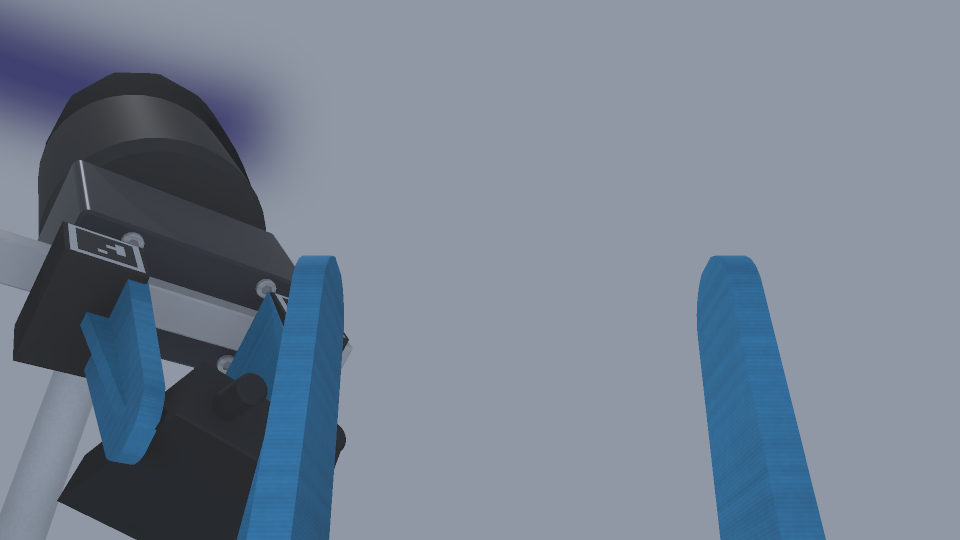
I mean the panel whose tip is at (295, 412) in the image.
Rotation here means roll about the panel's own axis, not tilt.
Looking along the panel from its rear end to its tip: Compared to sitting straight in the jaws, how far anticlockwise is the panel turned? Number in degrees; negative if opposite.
18
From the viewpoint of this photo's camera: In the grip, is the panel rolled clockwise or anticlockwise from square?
clockwise
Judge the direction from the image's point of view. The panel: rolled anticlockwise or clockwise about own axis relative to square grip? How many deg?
clockwise, 18 degrees
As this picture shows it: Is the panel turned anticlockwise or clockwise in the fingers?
clockwise
